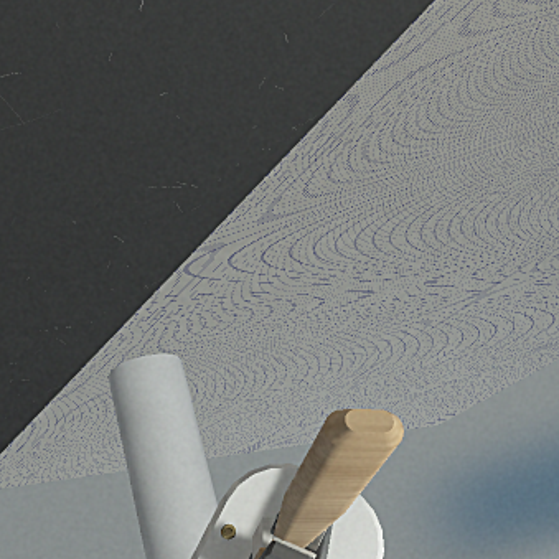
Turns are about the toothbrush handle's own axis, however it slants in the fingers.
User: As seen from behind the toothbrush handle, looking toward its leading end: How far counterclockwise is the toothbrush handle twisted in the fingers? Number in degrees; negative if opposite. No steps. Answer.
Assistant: -25
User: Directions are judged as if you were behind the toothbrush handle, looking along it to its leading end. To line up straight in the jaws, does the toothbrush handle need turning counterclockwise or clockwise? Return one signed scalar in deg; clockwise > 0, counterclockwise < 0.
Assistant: -25
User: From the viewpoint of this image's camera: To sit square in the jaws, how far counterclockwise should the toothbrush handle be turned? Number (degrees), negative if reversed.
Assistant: -25
